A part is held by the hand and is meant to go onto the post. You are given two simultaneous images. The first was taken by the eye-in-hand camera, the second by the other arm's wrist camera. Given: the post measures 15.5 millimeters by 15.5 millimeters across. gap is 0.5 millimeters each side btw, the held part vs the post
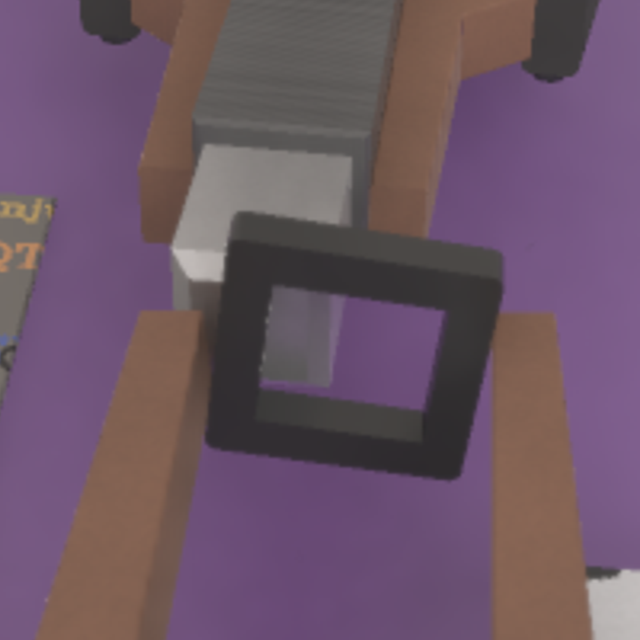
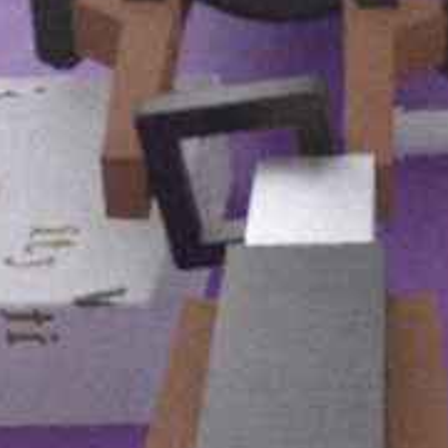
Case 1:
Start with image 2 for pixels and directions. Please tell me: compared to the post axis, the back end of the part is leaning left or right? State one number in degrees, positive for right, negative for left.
-2
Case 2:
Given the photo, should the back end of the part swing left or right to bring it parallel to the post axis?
right
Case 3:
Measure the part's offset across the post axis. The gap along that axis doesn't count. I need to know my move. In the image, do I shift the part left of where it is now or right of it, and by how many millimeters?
Right of it, 10.3 mm
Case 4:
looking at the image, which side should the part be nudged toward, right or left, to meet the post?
right
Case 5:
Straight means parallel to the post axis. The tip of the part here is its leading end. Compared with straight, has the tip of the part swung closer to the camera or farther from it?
closer
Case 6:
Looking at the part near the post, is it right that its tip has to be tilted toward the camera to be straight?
No
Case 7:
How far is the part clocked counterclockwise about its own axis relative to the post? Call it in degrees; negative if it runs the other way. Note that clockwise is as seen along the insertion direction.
-6
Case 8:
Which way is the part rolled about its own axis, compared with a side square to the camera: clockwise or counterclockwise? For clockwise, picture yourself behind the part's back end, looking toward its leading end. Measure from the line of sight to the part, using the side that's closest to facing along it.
clockwise
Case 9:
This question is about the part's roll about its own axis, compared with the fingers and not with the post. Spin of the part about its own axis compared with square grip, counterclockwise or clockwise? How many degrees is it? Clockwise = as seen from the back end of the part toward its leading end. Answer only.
10° clockwise
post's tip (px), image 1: (249, 332)
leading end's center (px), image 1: (352, 335)
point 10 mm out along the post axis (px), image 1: (234, 394)
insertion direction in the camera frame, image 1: [0.01, -0.62, 0.79]
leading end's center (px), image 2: (245, 186)
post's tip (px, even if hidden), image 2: (320, 197)
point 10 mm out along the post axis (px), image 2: (322, 158)
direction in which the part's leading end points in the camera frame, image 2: [0.07, 0.61, -0.79]
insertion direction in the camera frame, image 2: [0.03, 0.64, -0.77]
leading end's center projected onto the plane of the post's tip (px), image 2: (245, 190)
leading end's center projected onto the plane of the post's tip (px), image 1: (353, 329)
